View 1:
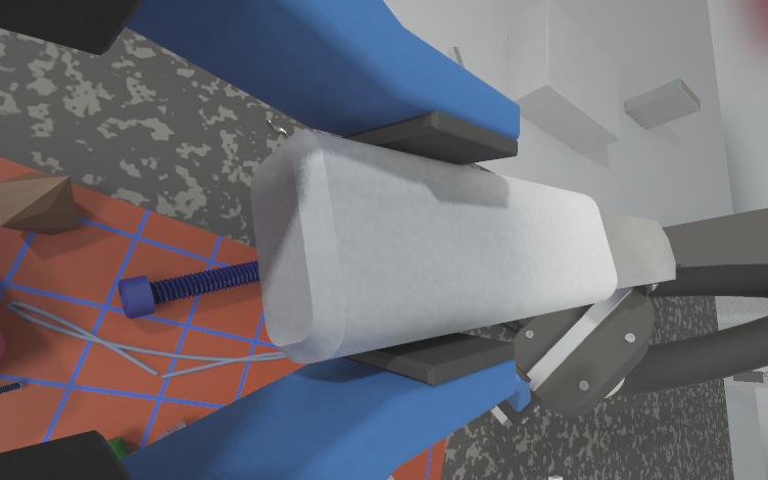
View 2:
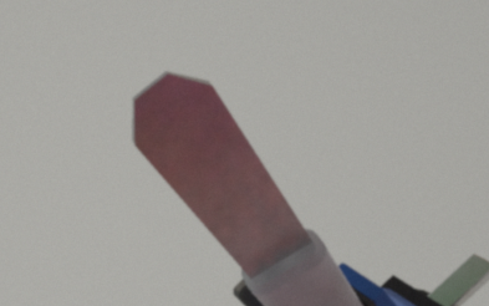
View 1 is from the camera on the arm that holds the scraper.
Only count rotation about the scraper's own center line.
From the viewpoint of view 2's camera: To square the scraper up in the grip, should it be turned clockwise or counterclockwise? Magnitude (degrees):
16° counterclockwise

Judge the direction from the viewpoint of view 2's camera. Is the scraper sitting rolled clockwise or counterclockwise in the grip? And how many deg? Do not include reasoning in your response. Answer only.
16° clockwise

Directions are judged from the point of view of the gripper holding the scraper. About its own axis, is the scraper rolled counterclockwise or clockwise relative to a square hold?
counterclockwise
